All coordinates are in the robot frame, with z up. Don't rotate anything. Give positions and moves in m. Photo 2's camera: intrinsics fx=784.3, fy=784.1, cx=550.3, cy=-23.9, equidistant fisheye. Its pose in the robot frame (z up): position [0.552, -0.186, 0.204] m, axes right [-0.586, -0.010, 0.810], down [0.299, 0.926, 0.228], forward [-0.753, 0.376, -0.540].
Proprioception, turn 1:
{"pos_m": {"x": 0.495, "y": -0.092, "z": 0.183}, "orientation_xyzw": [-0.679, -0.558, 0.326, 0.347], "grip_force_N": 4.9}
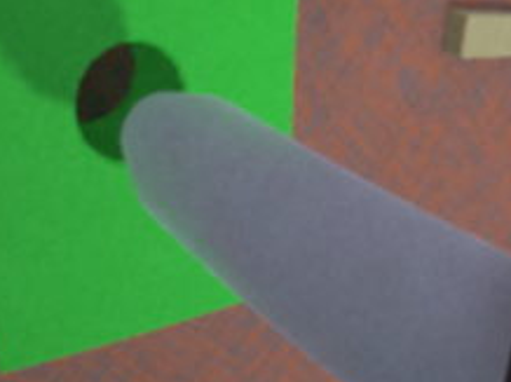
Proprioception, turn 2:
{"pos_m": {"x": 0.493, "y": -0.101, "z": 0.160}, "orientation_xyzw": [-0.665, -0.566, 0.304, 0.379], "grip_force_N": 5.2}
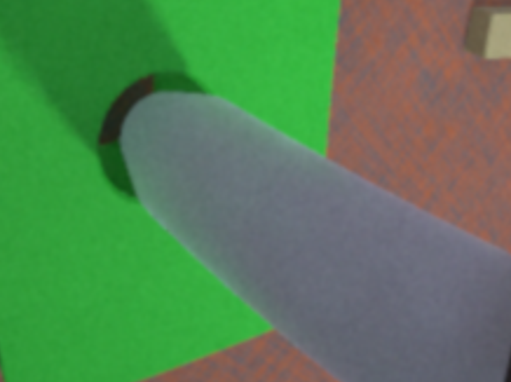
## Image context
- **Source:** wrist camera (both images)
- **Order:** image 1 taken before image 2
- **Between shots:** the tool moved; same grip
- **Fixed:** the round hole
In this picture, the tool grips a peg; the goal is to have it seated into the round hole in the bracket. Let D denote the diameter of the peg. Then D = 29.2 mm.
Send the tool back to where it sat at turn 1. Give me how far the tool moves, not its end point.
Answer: {"x": 0.002, "y": 0.009, "z": 0.023}
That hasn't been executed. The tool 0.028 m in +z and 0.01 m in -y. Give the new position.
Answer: {"x": 0.493, "y": -0.111, "z": 0.188}
